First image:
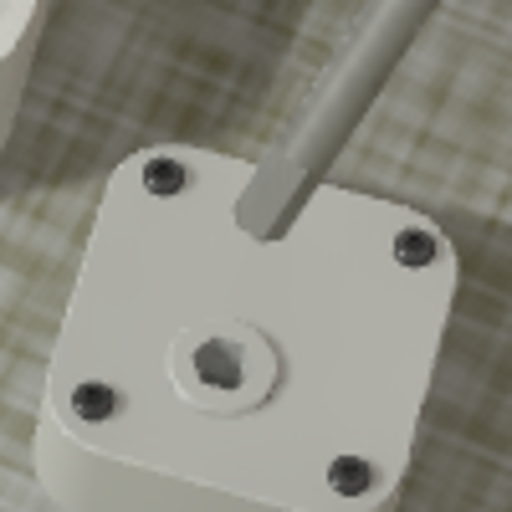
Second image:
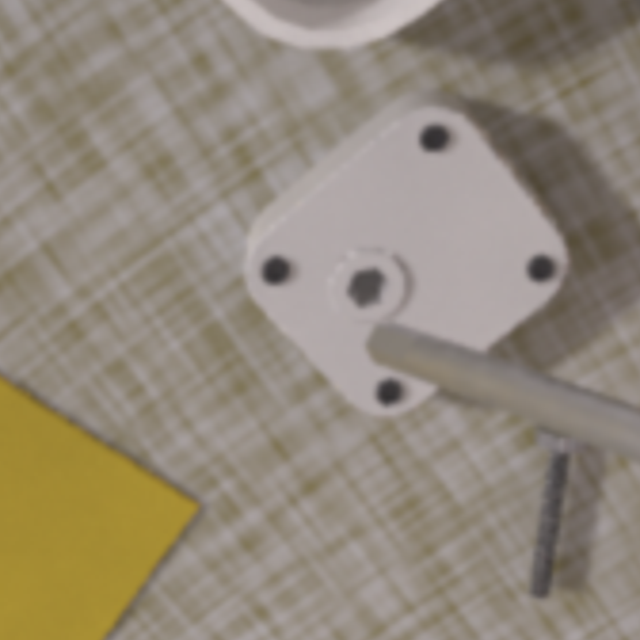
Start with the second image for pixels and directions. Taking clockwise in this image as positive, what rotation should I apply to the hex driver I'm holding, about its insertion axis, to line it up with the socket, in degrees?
-15°
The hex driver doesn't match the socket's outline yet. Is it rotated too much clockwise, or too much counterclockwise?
It's rotated too much clockwise.
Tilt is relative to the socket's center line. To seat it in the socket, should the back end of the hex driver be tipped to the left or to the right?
left
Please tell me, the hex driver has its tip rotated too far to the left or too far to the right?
Too far to the left.
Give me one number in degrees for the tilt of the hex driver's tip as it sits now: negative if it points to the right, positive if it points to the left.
+31°
